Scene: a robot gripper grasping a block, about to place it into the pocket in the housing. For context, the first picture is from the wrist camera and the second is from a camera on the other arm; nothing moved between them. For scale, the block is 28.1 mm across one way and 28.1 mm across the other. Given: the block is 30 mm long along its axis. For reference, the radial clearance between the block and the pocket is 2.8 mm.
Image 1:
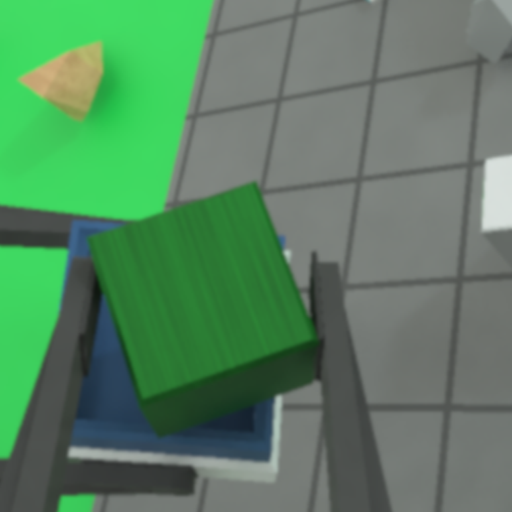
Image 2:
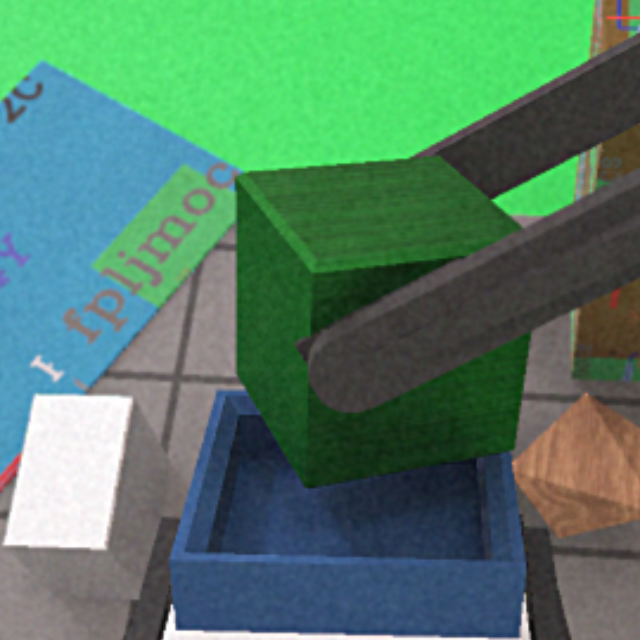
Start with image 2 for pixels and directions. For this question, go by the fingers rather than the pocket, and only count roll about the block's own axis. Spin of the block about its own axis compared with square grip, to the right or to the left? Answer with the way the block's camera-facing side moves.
right
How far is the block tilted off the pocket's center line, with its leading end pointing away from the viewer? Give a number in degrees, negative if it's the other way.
2
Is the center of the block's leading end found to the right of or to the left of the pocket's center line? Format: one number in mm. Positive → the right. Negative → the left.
1.9
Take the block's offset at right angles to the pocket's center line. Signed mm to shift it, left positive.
1.9 mm
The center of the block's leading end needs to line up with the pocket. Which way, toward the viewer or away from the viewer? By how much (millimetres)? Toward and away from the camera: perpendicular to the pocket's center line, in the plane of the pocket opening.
7.9 mm toward
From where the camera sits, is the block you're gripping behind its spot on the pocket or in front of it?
Behind
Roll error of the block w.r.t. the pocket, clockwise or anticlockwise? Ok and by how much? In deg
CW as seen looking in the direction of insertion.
24° anticlockwise
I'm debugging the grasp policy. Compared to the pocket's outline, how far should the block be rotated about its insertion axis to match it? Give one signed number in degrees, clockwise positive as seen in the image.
24°
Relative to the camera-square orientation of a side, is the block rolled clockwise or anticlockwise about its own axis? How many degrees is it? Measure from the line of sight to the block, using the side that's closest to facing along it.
24° anticlockwise
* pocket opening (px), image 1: [167, 330]
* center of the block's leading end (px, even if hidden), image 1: [210, 337]
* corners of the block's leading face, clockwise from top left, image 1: [118, 294], [255, 248], [305, 381], [162, 432]
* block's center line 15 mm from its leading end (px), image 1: [205, 314]
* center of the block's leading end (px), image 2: [370, 416]
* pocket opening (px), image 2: [355, 469]
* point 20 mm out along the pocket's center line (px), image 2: [356, 327]
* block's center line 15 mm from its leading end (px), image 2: [377, 314]
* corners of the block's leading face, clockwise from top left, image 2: [244, 381], [420, 355], [504, 453], [309, 488]
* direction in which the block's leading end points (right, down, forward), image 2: [-0.08, 0.83, 0.55]
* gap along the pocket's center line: 3.3 mm
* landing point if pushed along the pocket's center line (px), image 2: [369, 438]
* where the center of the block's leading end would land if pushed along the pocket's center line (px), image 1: [210, 342]
